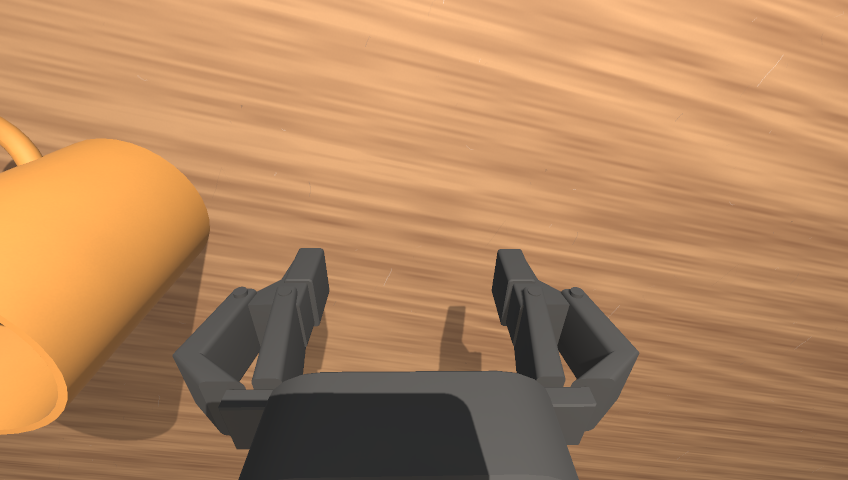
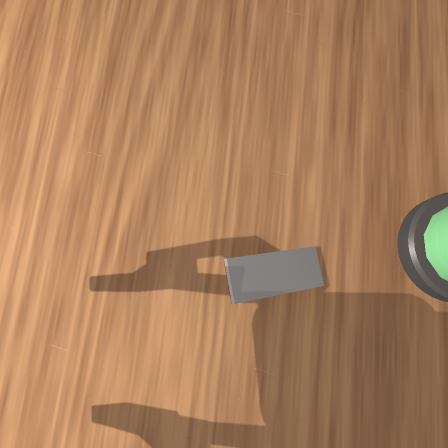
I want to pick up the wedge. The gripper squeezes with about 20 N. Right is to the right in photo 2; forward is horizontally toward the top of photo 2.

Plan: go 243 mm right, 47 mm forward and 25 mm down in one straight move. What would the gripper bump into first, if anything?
Nothing
